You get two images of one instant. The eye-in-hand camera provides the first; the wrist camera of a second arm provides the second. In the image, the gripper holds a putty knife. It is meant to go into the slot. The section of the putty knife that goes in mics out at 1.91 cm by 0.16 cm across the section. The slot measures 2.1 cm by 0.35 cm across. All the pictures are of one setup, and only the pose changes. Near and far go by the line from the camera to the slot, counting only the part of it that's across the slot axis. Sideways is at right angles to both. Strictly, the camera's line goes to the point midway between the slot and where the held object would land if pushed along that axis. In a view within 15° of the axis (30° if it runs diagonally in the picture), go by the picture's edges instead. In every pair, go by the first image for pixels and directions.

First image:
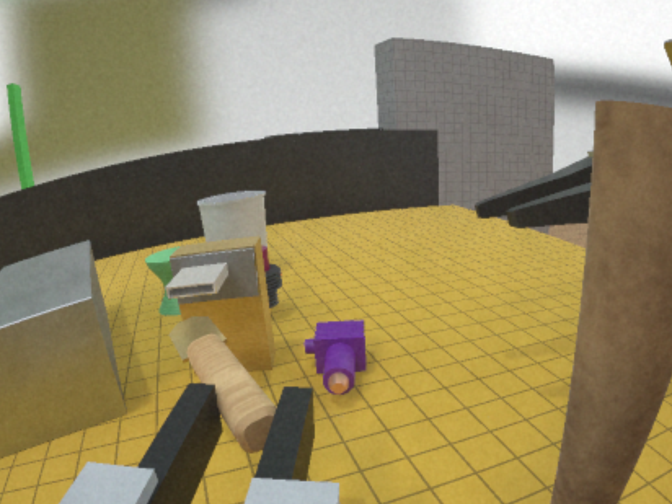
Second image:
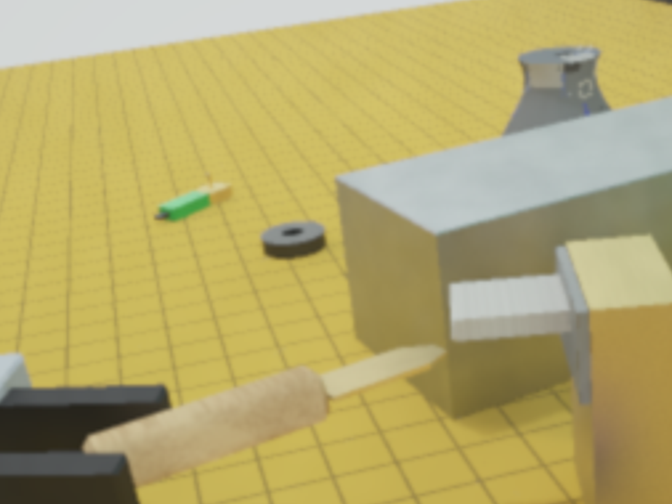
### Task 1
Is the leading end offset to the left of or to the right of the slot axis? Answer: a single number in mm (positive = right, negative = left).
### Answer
-3.6
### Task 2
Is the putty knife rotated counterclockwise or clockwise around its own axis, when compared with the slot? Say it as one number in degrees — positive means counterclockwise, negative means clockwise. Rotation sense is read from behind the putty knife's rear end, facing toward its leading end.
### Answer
+9
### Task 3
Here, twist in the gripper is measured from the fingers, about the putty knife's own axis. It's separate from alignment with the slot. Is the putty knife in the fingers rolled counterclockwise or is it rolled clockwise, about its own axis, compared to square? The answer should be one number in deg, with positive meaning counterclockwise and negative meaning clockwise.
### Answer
+12
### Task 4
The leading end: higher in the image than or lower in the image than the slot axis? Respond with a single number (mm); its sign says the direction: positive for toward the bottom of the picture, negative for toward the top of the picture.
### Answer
+12.9

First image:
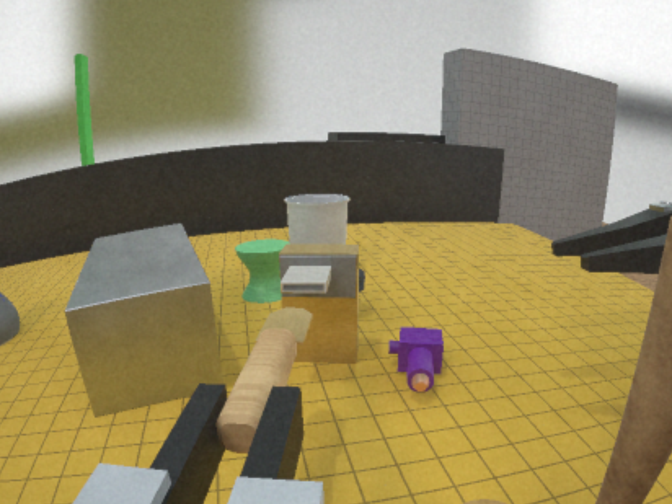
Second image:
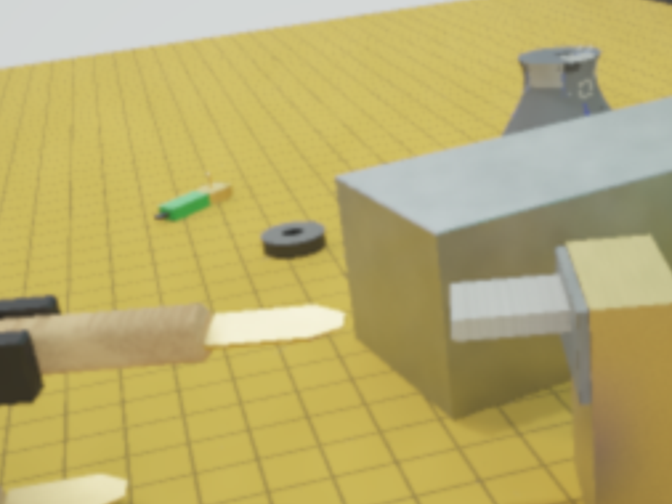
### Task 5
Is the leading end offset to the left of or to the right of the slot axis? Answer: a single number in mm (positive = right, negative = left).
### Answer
0.0
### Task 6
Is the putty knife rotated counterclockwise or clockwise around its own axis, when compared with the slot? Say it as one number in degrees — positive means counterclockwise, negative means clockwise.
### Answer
0
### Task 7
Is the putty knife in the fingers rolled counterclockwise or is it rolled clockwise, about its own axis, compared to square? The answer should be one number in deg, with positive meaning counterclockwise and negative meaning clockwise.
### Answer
0
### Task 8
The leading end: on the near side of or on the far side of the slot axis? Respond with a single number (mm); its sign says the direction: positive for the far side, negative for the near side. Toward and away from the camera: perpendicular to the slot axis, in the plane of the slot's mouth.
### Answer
0.0
